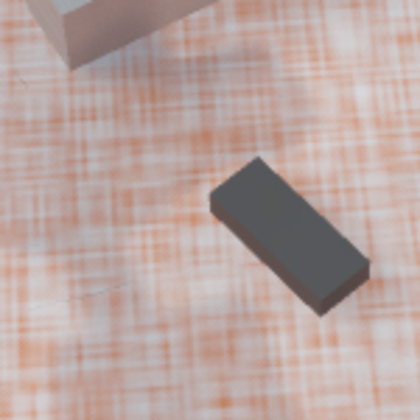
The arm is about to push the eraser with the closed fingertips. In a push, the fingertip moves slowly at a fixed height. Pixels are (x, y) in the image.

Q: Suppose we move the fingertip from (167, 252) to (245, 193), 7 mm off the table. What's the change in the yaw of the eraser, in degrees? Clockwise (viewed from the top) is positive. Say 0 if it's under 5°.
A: 32
